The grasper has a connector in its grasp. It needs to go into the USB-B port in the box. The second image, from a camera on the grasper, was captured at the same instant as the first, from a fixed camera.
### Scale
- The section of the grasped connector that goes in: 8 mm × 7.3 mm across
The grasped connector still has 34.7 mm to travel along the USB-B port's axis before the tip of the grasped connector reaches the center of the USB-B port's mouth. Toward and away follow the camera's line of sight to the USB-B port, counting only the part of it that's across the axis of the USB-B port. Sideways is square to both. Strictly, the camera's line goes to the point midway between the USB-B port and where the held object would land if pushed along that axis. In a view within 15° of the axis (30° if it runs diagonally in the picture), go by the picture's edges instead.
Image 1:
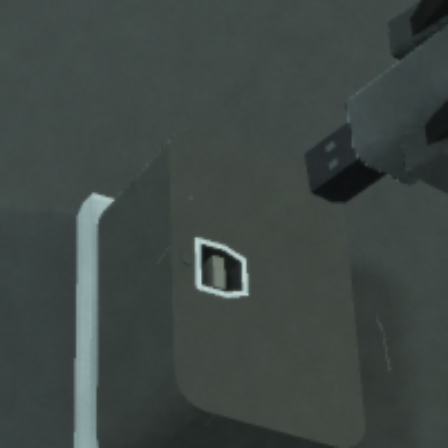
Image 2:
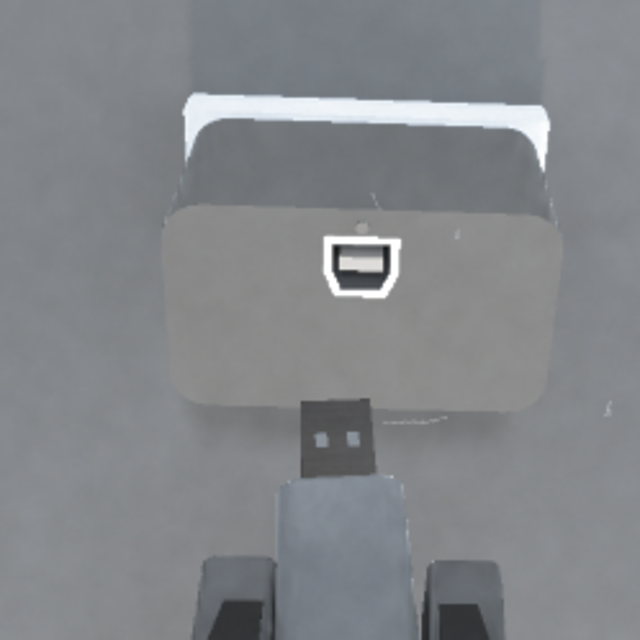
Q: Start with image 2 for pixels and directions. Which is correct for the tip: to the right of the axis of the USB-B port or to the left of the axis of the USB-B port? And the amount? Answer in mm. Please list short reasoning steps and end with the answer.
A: Tip at (334, 418), USB-B port at (361, 267)
Gap along the axis ≈ 34.7 mm
Pushed straight in, it lands at (344, 259)
Its miss has a component of 17.3 px to the left
Scale that way ≈ 6.87 px/mm
Offset = 17.3 / 6.87 = 2.5 mm
So: left, 2.5 mm

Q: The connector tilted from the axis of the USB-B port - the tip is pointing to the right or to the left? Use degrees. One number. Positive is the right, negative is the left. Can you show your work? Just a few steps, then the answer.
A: Tip at (334, 418)
20 mm back along its center line: (343, 577)
If it were straight, that would be at (326, 552)
The difference has a component of 17.7 px to the right
At about 9.91 px/mm, that's 17.7 / 9.91 = 1.8 mm
Its tail end leans asin(1.8 / 20) = 5° that way, so its tip points to the left
So: -5

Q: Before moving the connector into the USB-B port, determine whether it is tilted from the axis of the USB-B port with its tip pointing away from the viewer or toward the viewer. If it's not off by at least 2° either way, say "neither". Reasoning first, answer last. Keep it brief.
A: Tip at (334, 418)
20 mm back along its center line: (343, 577)
If it were straight, that would be at (326, 552)
The difference has a component of 28.2 px away from the viewer
At about 7.18 px/mm, that's 28.2 / 7.18 = 3.9 mm
Its tail end leans asin(3.9 / 20) = 11° that way, so its tip points toward the viewer
So: toward

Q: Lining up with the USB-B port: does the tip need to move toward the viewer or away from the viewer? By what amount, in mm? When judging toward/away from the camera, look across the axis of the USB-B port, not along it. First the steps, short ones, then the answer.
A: Image 2: tip at (334, 418), USB-B port at (361, 267)
Image 1: tip at (324, 182), USB-B port at (221, 270)
Let g be the gap along the axis, d the offset away from image 2's camera, and s the offset to the right in image 2
s ≈ -2.5 mm
In image 2 it looks 17.7 mm out along the axis: 0.54 g + 0.84 d + 0.01 s = 17.7
In image 1 it looks 0.6 mm across the axis (down is positive): 0.78 d - 0.62 s = 0.6
Solving: g = 34.7 mm, d = -1.2 mm
So: away, 1.2 mm
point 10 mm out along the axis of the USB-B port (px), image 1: (250, 243)
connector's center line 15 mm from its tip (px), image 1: (393, 133)
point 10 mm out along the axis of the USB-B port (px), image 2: (359, 306)
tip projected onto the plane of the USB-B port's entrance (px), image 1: (215, 280)
